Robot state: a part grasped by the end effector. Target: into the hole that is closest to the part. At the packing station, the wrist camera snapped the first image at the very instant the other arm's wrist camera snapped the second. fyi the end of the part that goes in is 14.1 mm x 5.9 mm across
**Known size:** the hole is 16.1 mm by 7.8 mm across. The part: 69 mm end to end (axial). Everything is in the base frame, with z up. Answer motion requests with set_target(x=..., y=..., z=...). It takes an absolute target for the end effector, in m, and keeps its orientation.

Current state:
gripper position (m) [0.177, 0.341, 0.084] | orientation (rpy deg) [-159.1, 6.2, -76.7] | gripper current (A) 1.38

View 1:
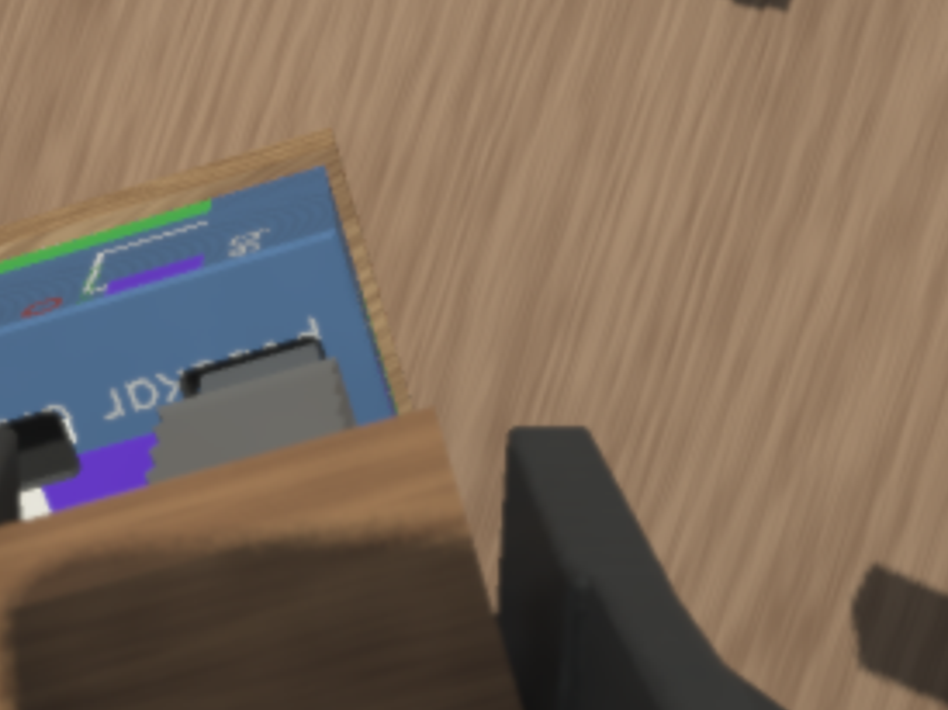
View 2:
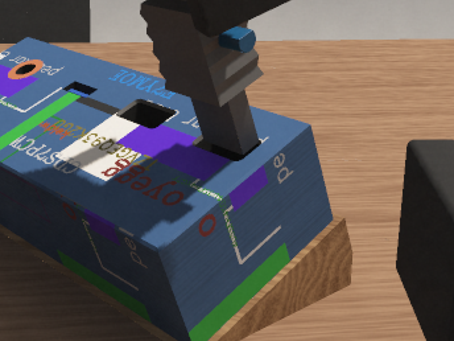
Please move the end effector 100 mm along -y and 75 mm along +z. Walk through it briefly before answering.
Now at [0.177, 0.341, 0.084]
Move by [0.000, -0.100, 0.075]
x: 0.177 + 0.000 = 0.177
y: 0.341 - 0.100 = 0.241
z: 0.084 + 0.075 = 0.159
So: set_target(x=0.177, y=0.241, z=0.159)
